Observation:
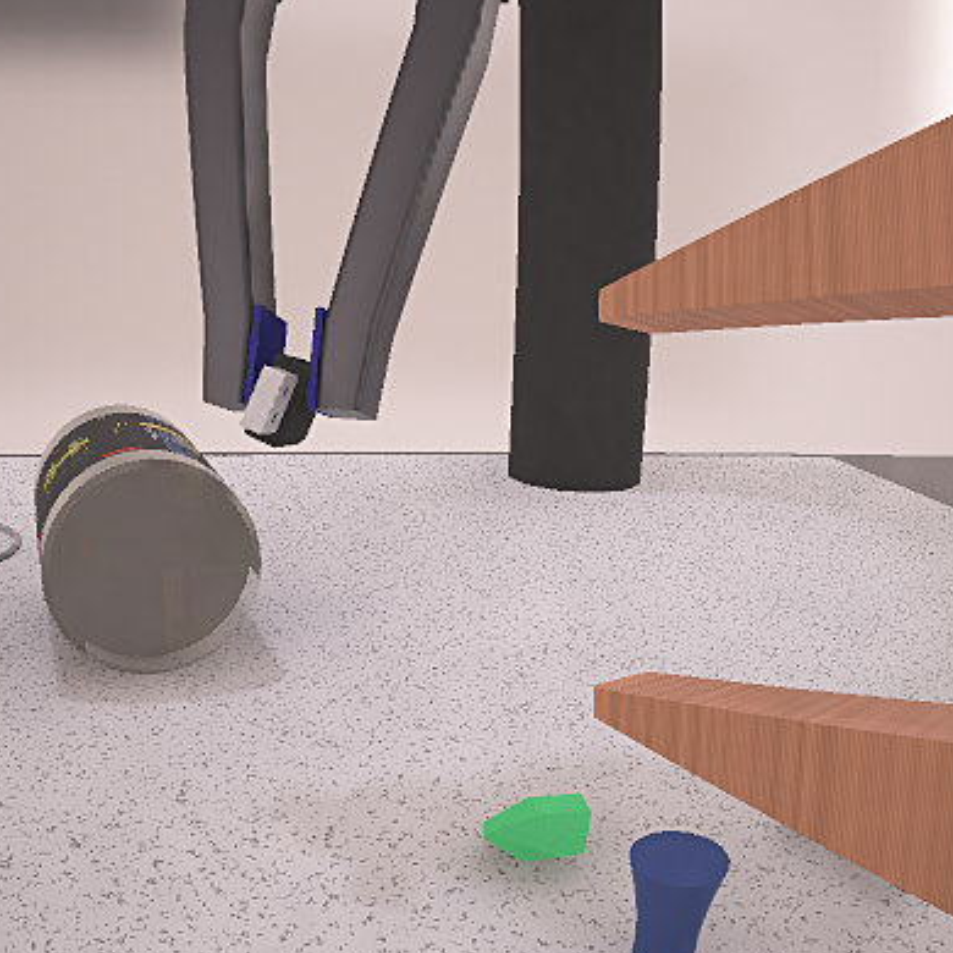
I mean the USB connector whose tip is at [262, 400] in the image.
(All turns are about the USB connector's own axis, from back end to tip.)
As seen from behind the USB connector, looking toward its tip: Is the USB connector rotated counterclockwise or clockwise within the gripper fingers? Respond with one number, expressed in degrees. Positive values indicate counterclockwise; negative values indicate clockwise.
20
